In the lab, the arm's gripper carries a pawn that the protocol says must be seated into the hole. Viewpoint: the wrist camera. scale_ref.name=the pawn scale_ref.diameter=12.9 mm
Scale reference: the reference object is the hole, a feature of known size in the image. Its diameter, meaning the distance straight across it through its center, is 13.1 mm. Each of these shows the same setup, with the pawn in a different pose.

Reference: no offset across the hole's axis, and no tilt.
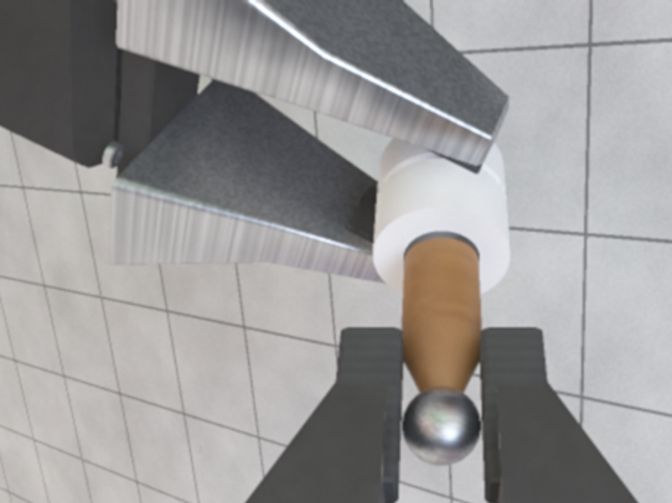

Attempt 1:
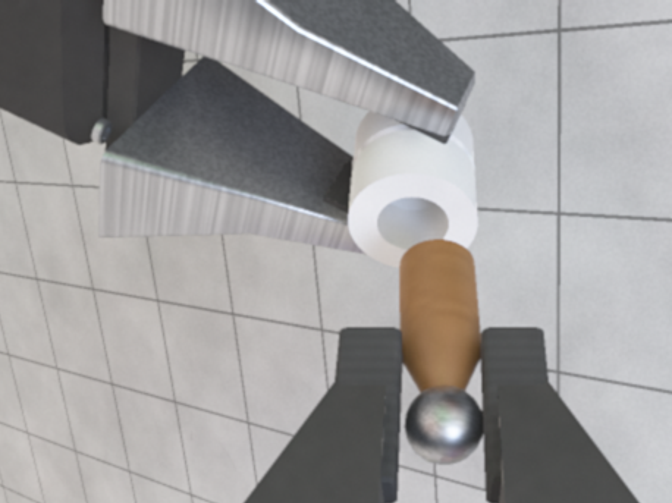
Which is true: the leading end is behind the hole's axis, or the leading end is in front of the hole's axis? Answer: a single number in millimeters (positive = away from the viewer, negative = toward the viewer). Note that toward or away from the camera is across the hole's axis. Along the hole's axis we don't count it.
-1.7
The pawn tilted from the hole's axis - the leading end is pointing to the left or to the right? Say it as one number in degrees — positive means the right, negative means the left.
-1
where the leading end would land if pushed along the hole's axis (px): (436, 217)

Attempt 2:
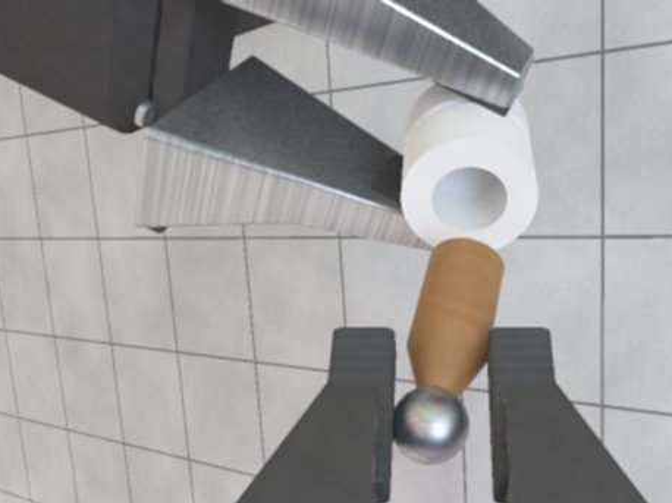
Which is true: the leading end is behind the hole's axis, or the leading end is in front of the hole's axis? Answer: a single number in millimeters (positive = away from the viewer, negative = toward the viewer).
6.8
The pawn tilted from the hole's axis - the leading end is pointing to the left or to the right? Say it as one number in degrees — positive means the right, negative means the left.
11
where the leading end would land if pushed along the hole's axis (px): (466, 232)

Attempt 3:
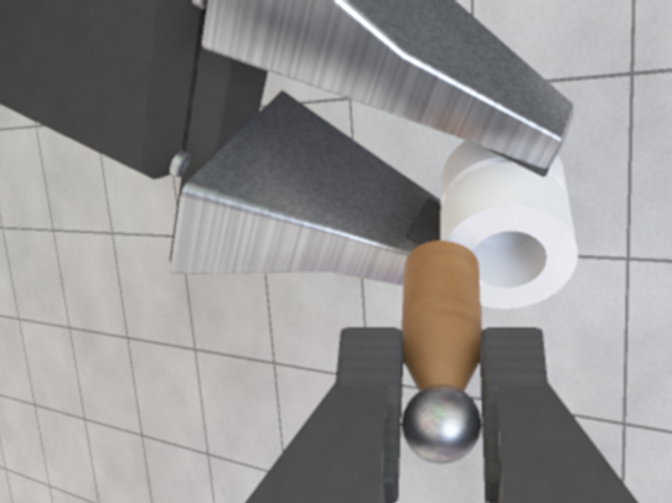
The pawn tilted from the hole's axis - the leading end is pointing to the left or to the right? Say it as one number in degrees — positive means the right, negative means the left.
0
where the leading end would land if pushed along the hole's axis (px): (441, 261)

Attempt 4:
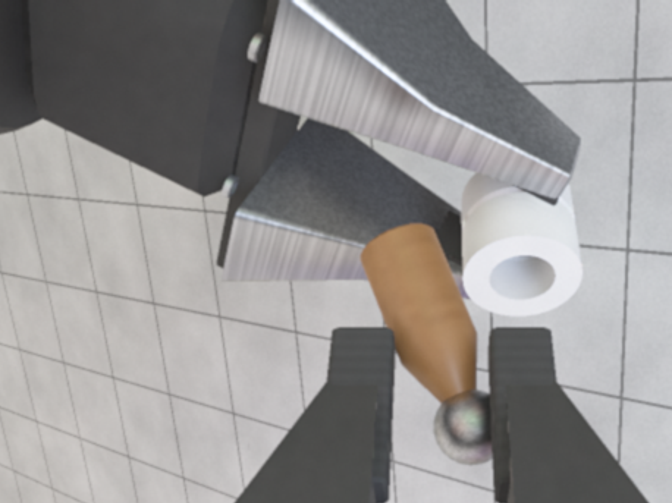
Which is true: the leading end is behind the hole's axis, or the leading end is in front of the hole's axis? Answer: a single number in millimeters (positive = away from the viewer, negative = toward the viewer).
-24.5
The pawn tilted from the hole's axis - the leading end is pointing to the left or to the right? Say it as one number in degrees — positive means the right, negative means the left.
-21
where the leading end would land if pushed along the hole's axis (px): (399, 186)
